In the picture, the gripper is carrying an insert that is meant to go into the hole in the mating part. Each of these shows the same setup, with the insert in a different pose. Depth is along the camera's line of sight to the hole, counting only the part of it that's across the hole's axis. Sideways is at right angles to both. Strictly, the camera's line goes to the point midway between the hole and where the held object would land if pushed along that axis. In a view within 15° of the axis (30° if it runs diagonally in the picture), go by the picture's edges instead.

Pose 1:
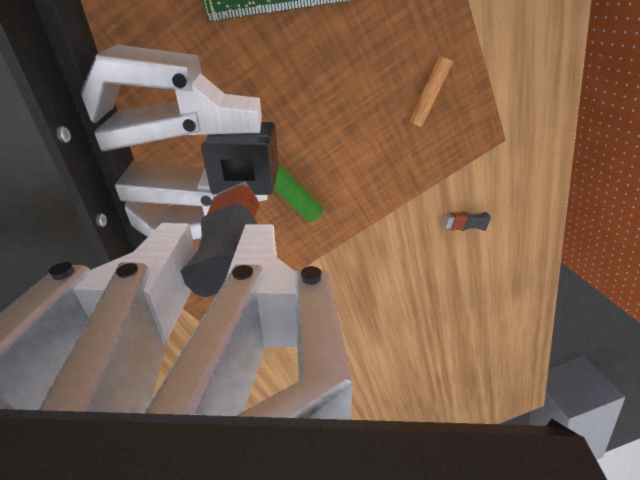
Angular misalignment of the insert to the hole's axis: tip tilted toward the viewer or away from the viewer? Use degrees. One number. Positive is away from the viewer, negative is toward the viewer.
-1
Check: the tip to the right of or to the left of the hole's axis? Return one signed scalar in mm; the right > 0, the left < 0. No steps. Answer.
3.2
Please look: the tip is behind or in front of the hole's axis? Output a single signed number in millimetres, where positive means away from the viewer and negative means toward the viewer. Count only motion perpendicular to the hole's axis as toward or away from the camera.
3.4
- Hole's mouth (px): (238, 170)
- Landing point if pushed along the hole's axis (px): (243, 181)
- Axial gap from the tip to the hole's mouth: 10.0 mm

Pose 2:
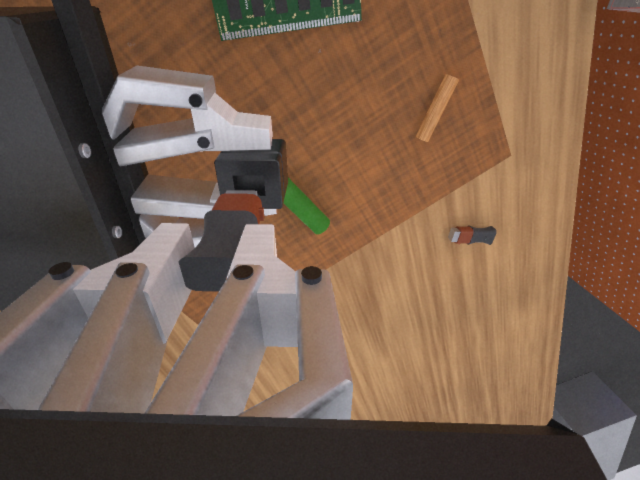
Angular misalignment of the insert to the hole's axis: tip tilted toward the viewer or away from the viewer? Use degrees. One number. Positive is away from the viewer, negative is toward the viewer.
0
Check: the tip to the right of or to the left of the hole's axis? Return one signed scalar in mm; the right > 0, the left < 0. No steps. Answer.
0.0
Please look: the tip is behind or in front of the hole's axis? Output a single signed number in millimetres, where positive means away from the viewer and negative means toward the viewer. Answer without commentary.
0.0
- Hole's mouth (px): (249, 185)
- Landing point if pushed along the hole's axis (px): (249, 185)
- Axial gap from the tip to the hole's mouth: 10.9 mm

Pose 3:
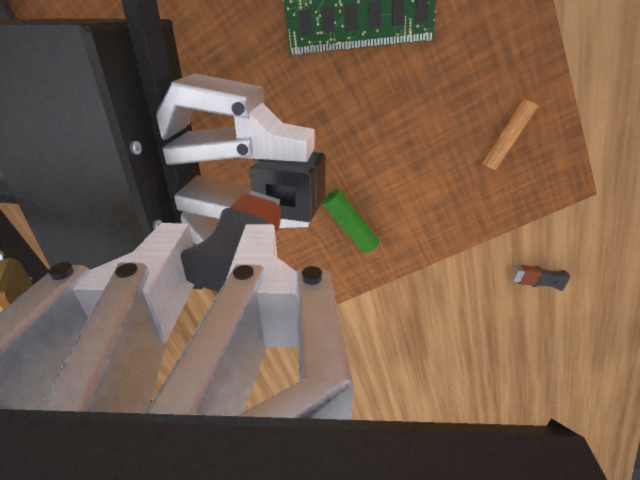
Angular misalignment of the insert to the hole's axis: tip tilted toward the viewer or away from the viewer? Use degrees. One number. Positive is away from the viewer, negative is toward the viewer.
1
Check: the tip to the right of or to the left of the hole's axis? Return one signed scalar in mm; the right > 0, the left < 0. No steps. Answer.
-2.6
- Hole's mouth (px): (280, 195)
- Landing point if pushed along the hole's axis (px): (275, 191)
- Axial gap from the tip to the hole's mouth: 10.8 mm

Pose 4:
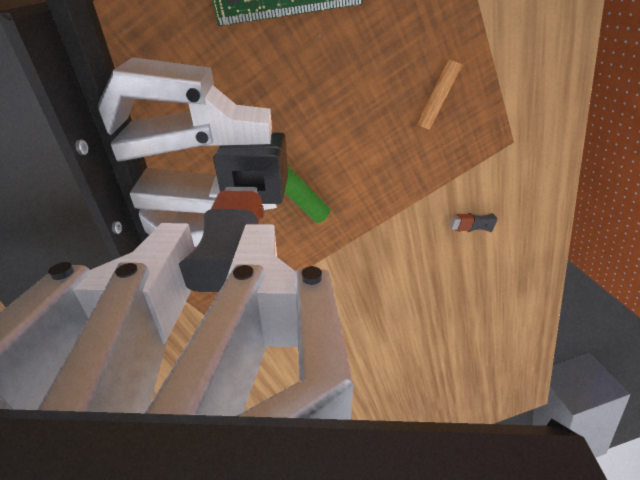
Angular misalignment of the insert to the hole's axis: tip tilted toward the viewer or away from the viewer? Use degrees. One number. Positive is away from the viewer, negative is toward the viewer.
0
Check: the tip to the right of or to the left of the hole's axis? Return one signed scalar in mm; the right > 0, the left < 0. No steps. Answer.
0.0
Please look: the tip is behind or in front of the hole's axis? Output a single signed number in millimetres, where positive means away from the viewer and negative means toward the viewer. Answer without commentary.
0.0
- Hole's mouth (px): (248, 181)
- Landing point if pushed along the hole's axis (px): (248, 180)
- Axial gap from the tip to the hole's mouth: 11.0 mm

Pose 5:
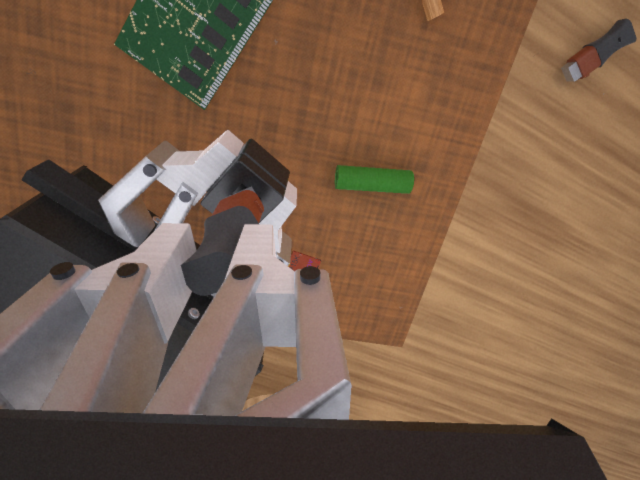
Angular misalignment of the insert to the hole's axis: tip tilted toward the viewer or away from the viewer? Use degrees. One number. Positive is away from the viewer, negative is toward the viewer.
0
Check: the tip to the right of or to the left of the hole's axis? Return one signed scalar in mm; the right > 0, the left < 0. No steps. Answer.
0.7
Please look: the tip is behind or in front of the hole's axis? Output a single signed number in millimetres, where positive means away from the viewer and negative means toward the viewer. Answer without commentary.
-1.3
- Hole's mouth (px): (241, 201)
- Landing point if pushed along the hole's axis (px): (244, 199)
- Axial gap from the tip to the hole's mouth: 0.2 mm

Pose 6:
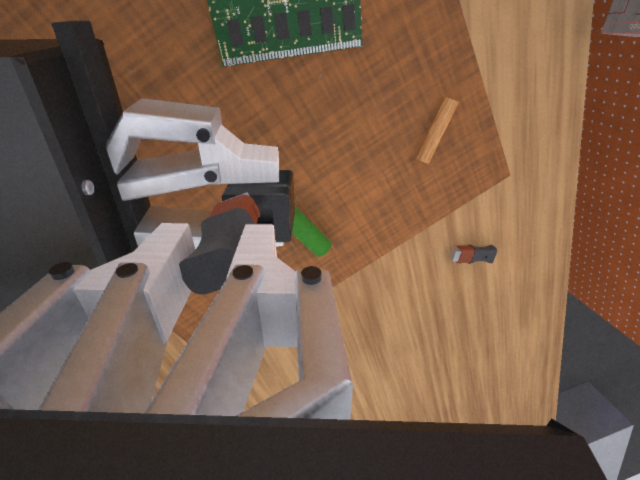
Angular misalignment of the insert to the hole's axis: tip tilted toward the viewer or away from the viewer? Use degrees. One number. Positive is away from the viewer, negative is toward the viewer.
3
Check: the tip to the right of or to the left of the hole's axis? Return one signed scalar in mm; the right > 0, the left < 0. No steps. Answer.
-8.1
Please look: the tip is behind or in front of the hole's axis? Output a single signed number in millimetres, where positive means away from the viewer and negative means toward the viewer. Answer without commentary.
-3.4
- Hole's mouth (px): (257, 219)
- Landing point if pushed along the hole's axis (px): (239, 204)
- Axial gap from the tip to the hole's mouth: 0.5 mm

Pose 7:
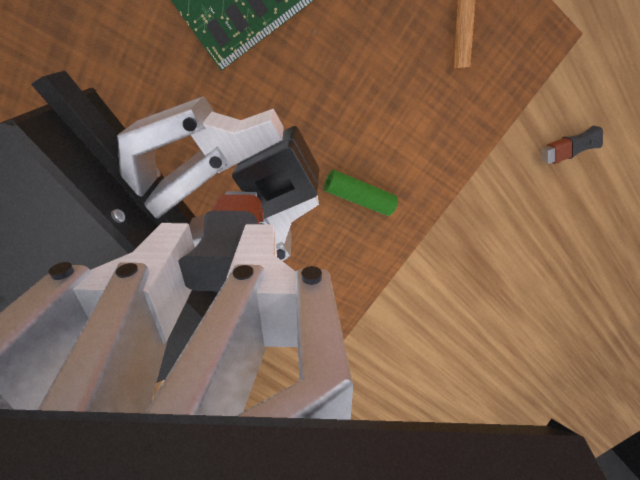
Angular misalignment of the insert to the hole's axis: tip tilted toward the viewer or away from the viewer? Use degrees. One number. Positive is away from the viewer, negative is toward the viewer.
1
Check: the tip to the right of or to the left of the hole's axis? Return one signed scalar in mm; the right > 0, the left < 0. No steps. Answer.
-8.8
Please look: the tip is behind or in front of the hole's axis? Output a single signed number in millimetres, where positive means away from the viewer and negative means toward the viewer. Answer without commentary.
9.5
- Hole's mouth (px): (274, 185)
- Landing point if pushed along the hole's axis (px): (244, 198)
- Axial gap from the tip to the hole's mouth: 1.7 mm

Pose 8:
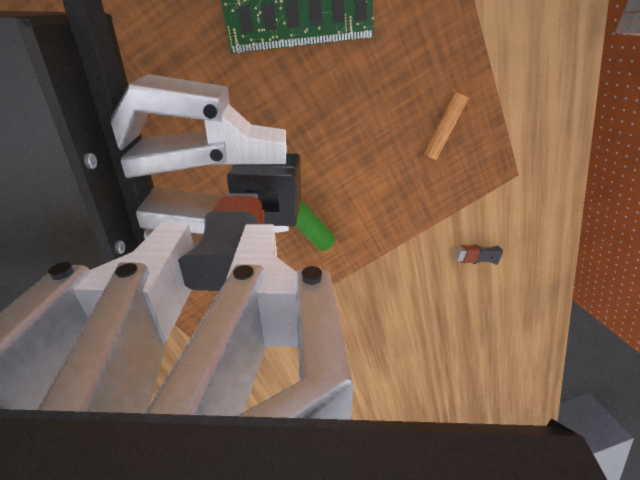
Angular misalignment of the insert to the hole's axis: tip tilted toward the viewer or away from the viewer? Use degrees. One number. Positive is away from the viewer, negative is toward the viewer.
0
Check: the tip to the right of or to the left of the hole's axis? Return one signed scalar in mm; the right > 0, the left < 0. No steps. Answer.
-6.1
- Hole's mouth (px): (262, 201)
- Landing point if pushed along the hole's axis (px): (244, 200)
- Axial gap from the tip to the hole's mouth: 1.5 mm
